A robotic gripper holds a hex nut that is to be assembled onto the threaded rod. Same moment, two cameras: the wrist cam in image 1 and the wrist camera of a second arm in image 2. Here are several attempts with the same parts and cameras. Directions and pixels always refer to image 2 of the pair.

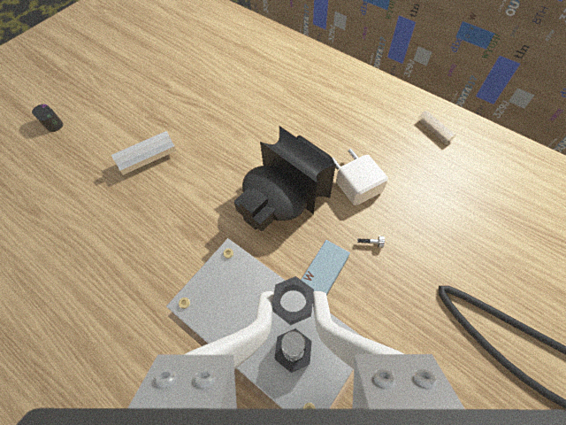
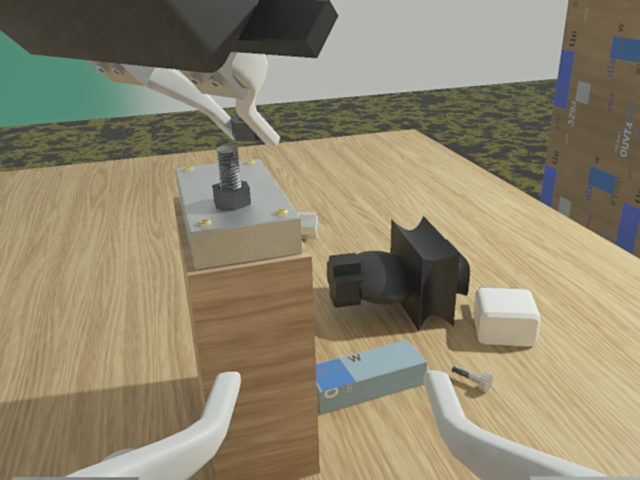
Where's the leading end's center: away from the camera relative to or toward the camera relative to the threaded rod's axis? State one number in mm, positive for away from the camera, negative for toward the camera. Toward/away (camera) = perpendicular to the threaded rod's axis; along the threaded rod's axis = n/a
9

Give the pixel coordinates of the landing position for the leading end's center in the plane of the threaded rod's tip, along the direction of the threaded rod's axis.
(251, 139)

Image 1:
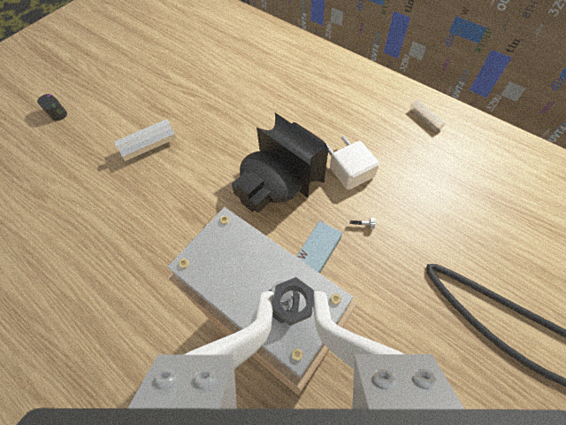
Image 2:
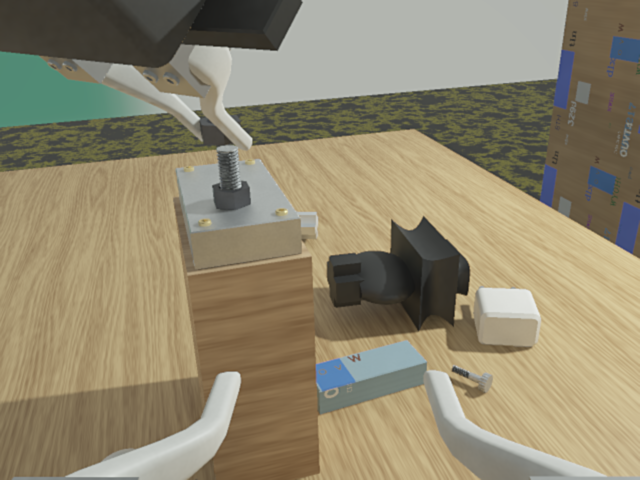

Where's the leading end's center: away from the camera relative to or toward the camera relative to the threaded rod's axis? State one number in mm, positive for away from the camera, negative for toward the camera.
-7

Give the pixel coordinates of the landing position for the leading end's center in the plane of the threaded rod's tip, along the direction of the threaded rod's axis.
(223, 154)

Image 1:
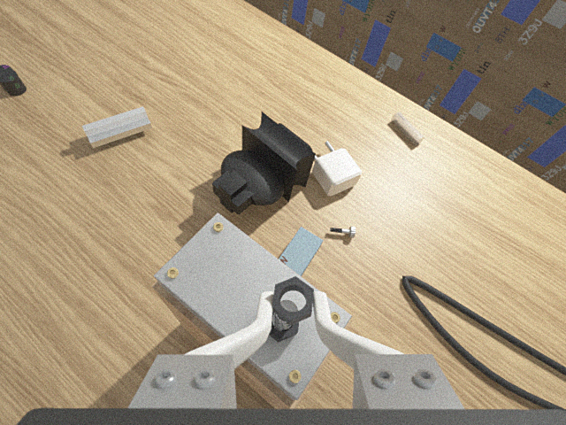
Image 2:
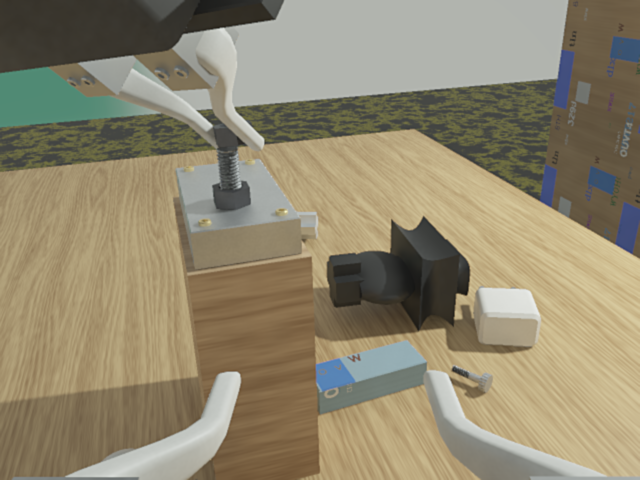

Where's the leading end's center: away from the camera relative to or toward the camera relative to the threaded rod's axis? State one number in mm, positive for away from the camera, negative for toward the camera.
0

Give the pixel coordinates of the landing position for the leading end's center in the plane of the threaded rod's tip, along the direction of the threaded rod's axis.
(235, 147)

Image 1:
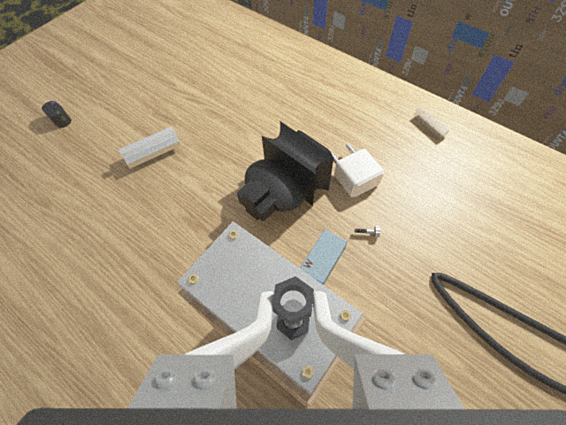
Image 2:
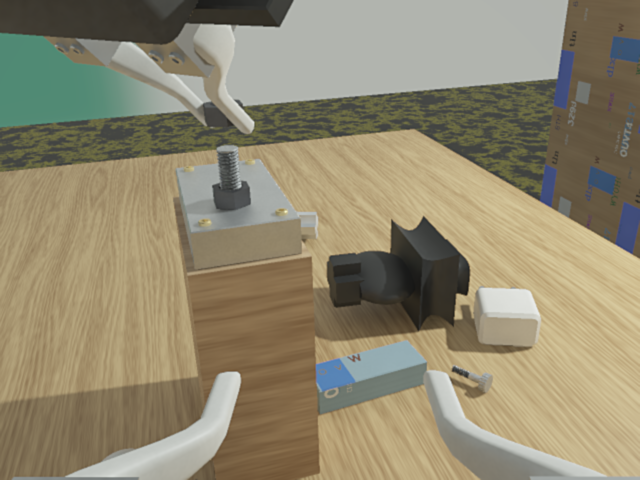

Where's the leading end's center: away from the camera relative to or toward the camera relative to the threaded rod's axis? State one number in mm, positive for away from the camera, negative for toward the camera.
0

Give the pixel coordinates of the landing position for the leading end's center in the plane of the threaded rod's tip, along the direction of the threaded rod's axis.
(227, 148)

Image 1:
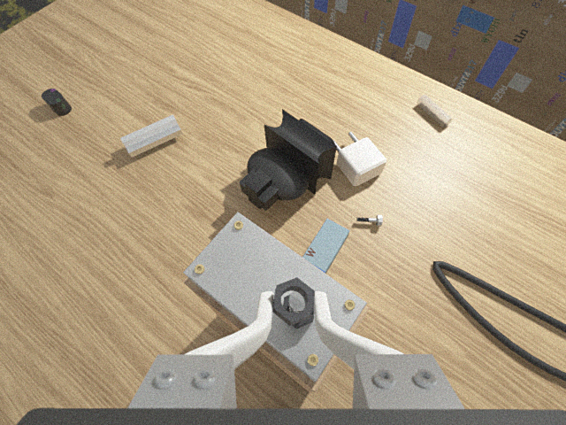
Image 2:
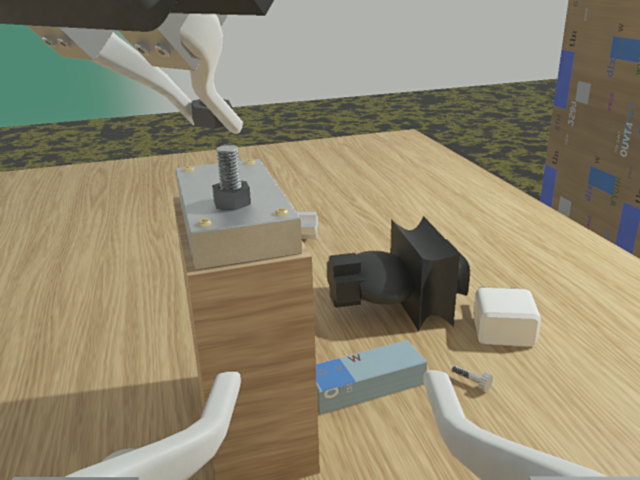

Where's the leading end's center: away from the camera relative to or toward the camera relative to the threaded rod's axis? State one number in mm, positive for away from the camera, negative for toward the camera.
0

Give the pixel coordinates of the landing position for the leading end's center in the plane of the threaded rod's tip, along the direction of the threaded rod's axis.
(215, 149)
